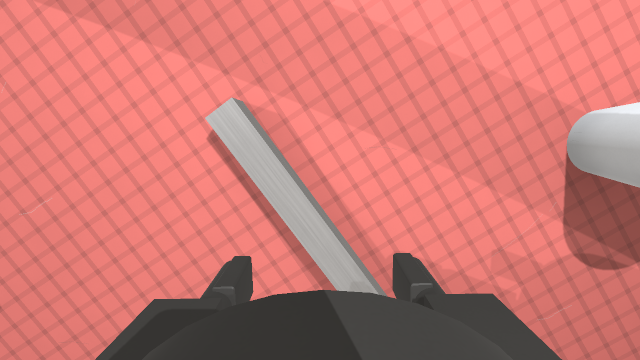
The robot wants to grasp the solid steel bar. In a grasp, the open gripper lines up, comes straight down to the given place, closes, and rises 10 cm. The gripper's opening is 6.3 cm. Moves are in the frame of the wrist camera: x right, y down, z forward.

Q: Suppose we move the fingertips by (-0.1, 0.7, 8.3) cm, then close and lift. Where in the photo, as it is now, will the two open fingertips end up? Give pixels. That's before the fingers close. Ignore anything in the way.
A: (276, 249) and (364, 248)

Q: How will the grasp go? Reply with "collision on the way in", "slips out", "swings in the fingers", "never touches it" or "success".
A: swings in the fingers

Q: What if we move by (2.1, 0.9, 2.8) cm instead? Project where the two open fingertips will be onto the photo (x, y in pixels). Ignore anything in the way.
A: (301, 276) and (419, 274)

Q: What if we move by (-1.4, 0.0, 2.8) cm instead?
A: (237, 259) and (354, 257)

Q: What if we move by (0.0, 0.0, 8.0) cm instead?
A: (276, 241) and (366, 239)

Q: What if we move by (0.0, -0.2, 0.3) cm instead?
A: (253, 268) and (391, 265)
